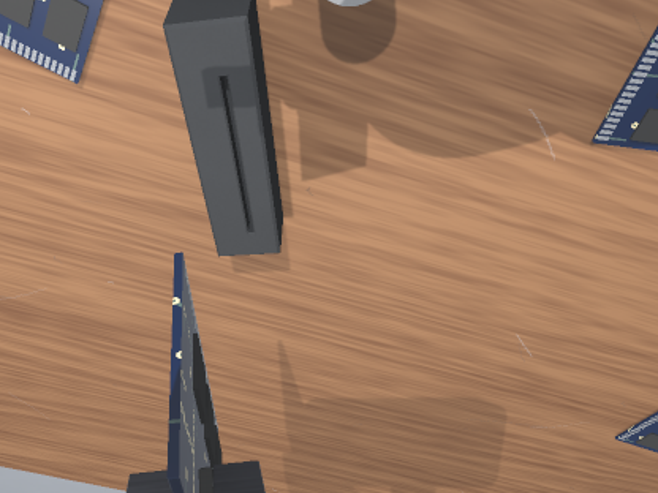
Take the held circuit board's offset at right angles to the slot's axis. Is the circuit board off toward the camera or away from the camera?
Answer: toward the camera
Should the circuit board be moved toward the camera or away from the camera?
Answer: away from the camera
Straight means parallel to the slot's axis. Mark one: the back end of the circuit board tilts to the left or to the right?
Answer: right
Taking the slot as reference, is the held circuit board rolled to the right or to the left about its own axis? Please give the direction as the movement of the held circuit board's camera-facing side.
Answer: right
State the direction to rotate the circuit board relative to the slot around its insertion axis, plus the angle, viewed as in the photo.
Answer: counterclockwise, 3°
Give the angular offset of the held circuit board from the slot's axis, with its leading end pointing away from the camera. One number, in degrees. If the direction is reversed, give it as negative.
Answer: 7
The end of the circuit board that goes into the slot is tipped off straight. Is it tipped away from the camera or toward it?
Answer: away
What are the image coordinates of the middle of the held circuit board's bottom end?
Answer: [199, 351]
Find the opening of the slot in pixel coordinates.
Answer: [238, 164]
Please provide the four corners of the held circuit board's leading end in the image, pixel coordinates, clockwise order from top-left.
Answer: [175, 255], [183, 254], [217, 424], [211, 425]
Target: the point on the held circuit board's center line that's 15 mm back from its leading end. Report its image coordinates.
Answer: [199, 404]
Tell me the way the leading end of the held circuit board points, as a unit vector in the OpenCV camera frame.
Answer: [-0.07, -0.71, 0.70]
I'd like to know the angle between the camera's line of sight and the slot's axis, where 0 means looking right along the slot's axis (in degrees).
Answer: 34
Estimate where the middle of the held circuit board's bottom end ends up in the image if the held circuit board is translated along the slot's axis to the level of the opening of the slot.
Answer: [235, 150]
